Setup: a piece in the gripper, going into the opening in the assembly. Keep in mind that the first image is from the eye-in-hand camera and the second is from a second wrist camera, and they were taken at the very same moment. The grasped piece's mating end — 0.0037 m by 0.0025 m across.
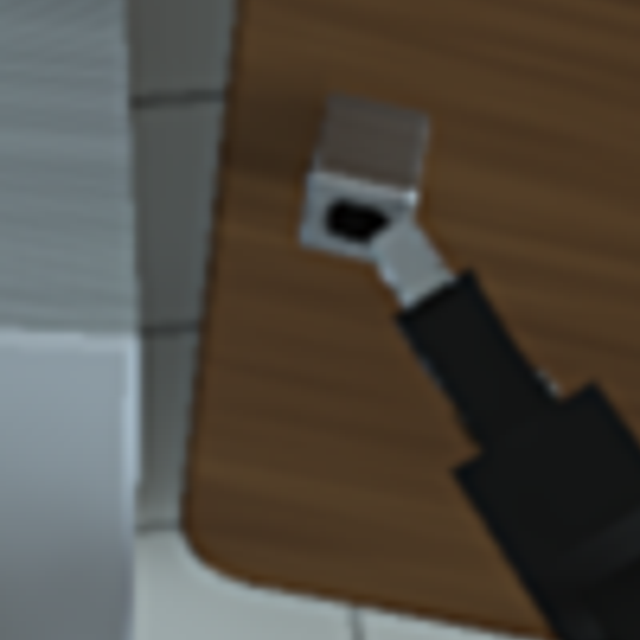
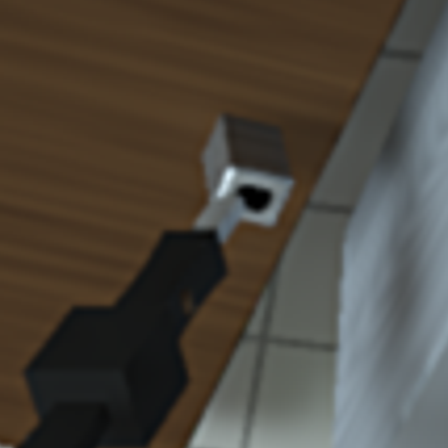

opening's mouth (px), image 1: (356, 223)
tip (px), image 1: (394, 241)
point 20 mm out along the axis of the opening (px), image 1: (320, 396)
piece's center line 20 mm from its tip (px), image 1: (505, 405)
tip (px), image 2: (228, 205)
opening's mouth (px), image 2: (252, 198)
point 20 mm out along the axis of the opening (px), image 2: (274, 313)
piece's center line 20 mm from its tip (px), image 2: (159, 304)
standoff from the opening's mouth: 1.8 mm
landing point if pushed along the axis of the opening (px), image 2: (227, 196)
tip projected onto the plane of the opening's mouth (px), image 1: (397, 227)
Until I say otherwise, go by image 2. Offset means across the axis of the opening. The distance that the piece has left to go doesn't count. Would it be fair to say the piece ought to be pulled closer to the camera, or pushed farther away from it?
pushed
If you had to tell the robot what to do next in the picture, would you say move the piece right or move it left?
I'd say move it right.
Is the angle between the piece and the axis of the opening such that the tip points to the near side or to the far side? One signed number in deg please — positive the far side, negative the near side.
9
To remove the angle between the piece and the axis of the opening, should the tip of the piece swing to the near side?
yes
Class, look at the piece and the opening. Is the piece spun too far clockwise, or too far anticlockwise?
anticlockwise
